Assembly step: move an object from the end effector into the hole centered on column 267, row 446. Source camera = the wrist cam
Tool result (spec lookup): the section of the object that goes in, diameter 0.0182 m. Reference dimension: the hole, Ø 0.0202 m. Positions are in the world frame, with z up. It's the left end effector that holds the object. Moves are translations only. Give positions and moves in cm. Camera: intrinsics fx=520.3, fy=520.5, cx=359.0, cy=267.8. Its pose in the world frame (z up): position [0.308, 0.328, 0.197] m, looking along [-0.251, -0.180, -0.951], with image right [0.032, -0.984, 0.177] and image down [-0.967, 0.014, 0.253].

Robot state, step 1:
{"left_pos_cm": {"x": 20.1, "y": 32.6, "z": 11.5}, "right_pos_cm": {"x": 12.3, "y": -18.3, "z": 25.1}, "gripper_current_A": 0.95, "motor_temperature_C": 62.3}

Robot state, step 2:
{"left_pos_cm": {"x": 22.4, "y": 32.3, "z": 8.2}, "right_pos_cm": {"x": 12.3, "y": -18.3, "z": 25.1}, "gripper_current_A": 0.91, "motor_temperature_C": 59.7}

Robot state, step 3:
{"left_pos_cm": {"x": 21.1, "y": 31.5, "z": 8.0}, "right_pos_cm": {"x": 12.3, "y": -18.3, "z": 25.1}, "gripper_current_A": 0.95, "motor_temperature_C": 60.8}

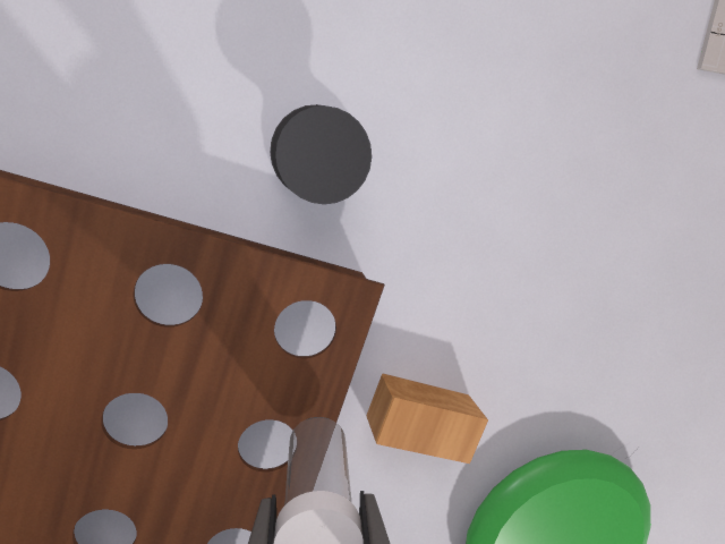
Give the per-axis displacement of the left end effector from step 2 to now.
{"x": -1.3, "y": -0.8, "z": -0.2}
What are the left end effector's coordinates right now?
{"x": 21.1, "y": 31.5, "z": 8.0}
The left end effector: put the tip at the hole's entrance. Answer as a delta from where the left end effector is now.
{"x": -0.7, "y": 1.6, "z": -1.0}
